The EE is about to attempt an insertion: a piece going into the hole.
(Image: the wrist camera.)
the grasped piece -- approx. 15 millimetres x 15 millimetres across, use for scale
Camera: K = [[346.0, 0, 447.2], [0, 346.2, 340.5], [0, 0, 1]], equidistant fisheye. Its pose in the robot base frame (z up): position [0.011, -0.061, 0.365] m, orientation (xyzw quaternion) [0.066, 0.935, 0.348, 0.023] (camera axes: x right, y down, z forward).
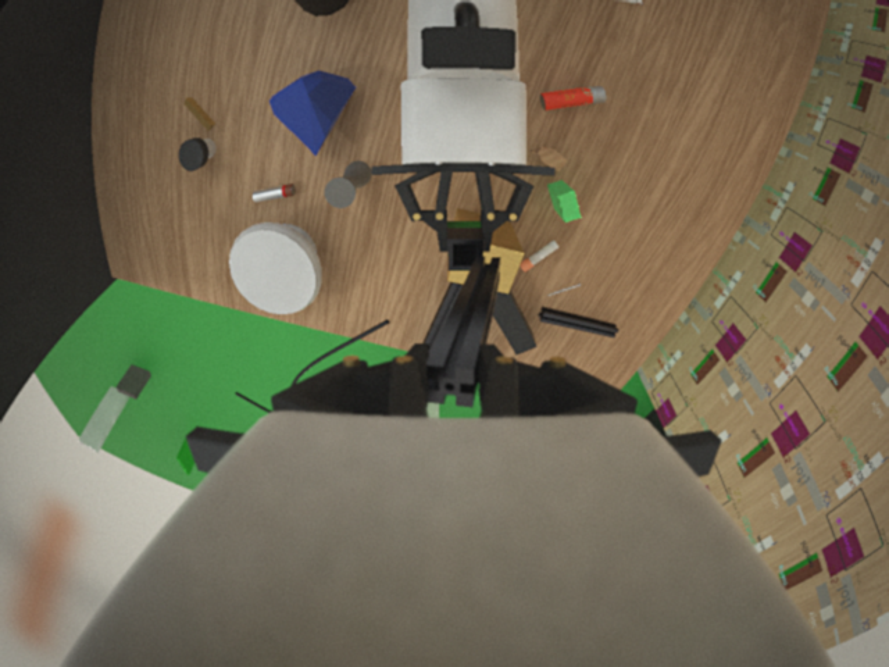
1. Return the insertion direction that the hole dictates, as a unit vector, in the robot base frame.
[0.00, 0.01, -1.00]
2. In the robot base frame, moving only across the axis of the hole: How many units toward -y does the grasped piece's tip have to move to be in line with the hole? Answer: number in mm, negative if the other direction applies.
4.3
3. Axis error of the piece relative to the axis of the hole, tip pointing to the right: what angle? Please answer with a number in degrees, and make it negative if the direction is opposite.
10
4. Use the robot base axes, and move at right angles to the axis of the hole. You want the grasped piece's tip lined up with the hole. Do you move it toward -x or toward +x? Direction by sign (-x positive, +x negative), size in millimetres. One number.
-13.2
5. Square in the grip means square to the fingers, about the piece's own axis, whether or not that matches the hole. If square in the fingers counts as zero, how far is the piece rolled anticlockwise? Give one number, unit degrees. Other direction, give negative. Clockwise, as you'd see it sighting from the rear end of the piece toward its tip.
1
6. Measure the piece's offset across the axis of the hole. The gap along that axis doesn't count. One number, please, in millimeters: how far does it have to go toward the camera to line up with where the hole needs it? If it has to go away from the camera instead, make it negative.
+5.0 mm
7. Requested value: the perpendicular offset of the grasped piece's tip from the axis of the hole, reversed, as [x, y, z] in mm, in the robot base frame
[13.2, -4.3, 0.0]
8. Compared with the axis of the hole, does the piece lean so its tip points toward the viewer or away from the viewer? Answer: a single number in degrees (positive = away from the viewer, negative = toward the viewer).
12
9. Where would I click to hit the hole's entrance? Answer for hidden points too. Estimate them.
(465, 255)
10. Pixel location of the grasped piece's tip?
(488, 268)
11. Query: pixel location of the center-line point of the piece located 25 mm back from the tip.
(484, 281)
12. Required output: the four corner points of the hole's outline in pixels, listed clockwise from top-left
(453, 243), (478, 243), (477, 266), (453, 266)
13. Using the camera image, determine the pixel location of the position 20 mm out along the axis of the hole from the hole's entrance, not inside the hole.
(467, 269)
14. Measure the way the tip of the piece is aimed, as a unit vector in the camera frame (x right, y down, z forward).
[0.20, -0.49, 0.85]
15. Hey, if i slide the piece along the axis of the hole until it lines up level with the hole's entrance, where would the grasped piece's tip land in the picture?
(486, 258)
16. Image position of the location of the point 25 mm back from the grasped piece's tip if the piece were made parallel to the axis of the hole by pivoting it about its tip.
(493, 288)
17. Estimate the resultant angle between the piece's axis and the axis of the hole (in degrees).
16
